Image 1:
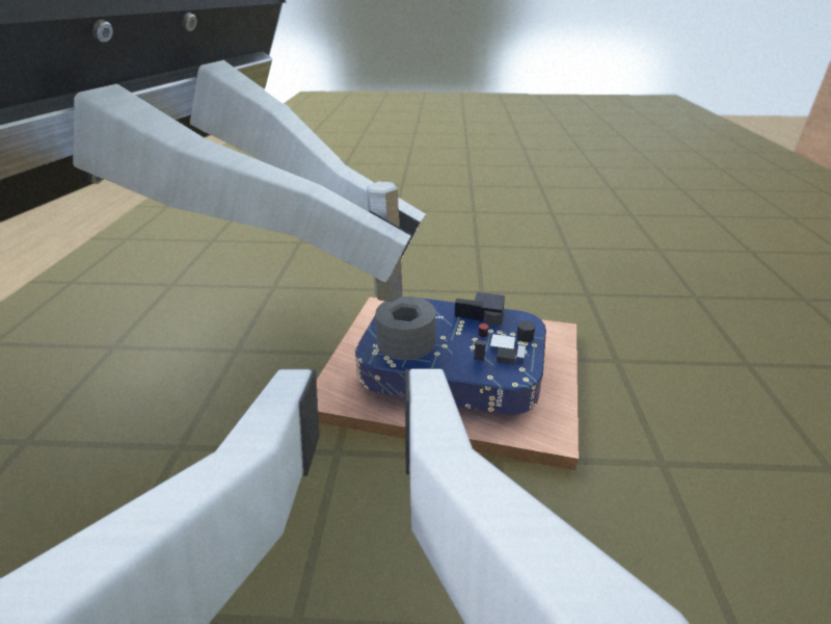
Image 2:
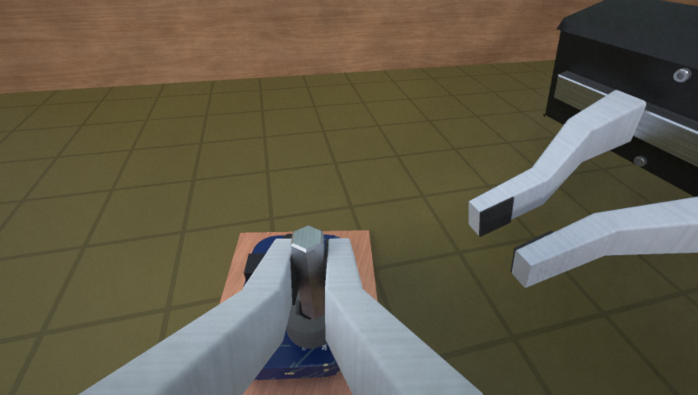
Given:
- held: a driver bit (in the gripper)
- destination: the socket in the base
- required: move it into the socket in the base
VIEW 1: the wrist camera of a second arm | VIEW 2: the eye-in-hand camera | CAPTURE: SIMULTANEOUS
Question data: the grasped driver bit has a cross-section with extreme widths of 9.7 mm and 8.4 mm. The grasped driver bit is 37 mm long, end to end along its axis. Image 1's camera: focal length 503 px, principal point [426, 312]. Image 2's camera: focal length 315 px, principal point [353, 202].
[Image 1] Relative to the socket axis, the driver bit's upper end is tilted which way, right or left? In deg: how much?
1.0° left
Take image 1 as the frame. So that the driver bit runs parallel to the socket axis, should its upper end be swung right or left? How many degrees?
1.0° right
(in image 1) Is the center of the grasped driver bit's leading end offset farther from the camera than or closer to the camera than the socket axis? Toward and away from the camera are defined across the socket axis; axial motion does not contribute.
Closer
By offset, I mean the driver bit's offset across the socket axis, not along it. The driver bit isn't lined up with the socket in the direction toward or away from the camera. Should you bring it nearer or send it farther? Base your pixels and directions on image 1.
Farther
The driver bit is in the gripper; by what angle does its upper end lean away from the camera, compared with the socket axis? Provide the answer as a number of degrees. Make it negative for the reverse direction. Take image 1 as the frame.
0.7
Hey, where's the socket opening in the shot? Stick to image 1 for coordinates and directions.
[405, 312]
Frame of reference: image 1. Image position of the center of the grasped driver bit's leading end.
[388, 295]
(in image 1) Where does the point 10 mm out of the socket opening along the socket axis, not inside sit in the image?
[404, 286]
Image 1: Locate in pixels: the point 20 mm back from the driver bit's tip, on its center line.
[385, 240]
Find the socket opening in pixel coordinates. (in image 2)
[310, 306]
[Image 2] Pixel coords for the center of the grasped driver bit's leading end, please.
[315, 307]
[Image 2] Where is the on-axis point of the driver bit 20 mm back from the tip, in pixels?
[311, 274]
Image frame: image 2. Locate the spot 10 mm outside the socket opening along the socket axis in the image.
[308, 291]
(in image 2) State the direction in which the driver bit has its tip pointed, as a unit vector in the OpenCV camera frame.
[-0.02, 0.73, 0.68]
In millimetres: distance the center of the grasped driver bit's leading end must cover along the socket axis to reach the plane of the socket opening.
7.3 mm
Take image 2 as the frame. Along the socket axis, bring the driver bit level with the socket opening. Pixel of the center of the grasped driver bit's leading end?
[316, 318]
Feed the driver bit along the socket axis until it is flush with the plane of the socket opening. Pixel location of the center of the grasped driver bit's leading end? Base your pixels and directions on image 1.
[389, 314]
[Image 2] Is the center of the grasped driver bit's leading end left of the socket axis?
No
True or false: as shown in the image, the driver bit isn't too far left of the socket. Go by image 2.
True
